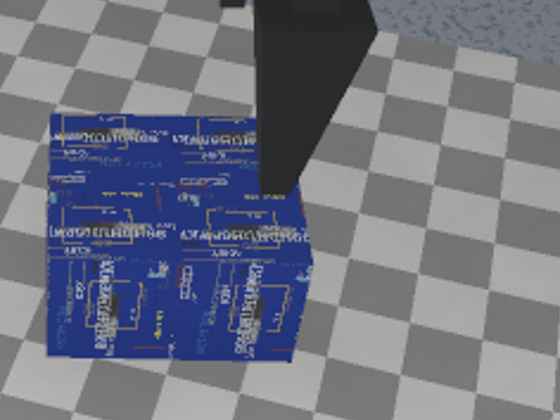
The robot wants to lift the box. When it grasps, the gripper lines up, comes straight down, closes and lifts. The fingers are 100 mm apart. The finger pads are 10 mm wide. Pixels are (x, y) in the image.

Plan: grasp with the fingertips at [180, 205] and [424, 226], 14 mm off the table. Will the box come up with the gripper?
No.
